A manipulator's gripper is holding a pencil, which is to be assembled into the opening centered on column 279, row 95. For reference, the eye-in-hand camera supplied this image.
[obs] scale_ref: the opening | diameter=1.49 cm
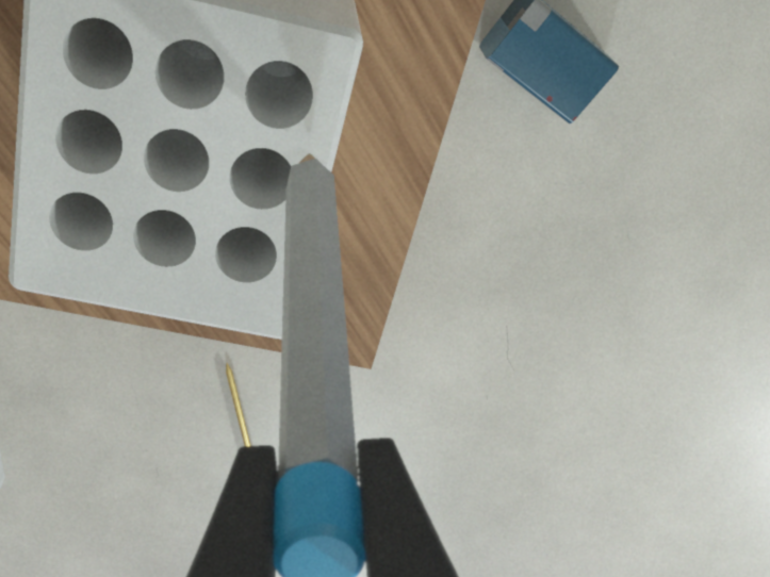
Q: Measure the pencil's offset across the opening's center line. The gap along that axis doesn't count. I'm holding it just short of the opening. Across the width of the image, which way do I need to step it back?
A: To the left.

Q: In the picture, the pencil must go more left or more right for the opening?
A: More left

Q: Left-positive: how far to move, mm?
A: 6.9 mm

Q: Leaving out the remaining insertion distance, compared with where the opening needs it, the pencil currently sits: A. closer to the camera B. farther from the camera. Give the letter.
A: B

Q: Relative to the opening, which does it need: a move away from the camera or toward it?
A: toward

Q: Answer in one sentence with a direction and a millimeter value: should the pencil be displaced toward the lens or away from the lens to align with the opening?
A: It should be displaced 12.2 mm toward the lens.
